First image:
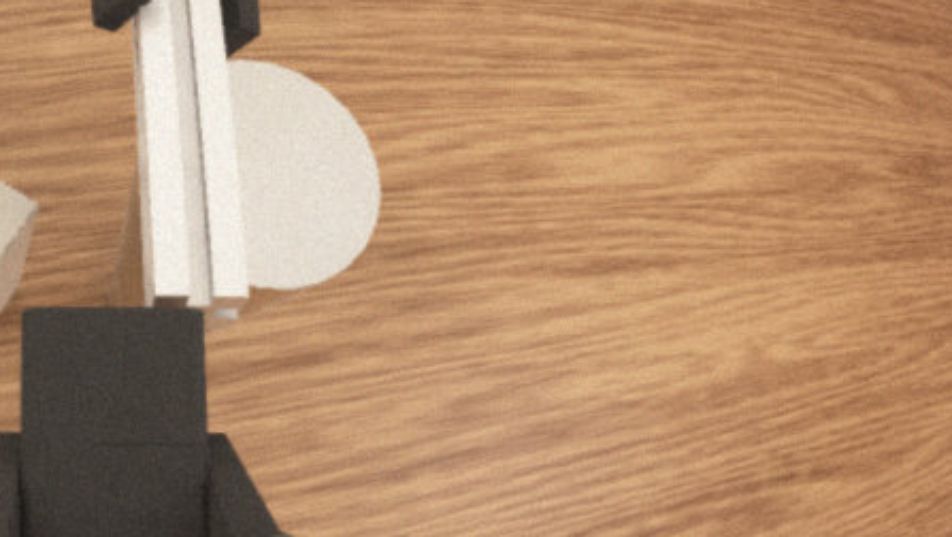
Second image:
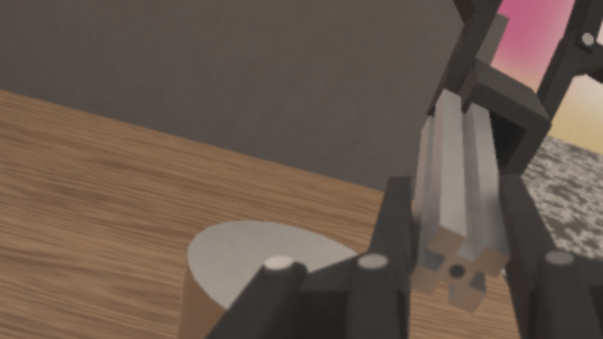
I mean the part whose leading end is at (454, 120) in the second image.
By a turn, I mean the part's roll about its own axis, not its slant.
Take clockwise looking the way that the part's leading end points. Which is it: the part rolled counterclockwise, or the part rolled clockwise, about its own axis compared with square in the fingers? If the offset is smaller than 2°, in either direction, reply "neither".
Clockwise
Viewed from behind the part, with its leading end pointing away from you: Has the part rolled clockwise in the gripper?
Yes
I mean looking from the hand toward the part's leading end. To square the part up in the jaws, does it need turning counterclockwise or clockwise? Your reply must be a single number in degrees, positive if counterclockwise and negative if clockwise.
27.4
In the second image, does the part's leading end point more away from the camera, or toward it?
Away
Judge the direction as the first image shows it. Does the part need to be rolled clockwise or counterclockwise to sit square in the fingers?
Clockwise
